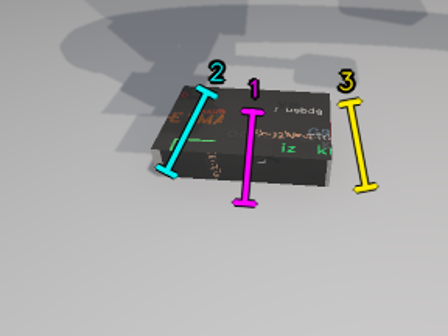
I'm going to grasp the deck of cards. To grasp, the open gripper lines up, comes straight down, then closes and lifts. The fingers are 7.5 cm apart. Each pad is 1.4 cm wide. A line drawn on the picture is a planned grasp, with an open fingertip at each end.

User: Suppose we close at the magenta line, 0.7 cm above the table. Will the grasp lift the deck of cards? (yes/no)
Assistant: no
